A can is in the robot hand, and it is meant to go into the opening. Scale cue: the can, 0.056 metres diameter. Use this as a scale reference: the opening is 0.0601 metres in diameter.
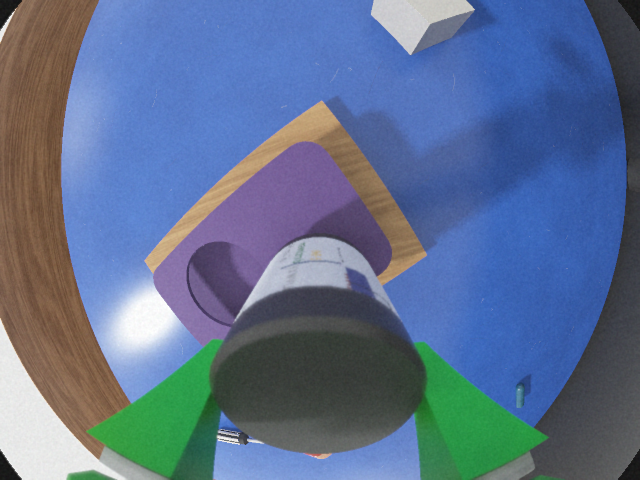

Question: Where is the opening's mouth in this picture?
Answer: (225, 287)
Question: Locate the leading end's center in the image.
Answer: (319, 283)
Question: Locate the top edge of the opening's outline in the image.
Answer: (219, 241)
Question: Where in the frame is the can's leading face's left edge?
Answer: (271, 282)
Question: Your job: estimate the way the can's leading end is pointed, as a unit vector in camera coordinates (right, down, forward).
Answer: [0.00, -0.23, 0.97]
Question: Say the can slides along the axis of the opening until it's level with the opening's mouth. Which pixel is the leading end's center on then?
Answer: (320, 277)
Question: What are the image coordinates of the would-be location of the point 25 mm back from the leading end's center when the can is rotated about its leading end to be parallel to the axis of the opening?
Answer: (315, 305)
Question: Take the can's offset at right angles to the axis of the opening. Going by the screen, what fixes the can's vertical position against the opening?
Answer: Bring it lower
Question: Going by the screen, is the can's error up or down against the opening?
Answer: The error is up on the screen.
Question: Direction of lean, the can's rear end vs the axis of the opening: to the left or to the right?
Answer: right
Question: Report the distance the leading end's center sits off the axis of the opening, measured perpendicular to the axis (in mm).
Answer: 61
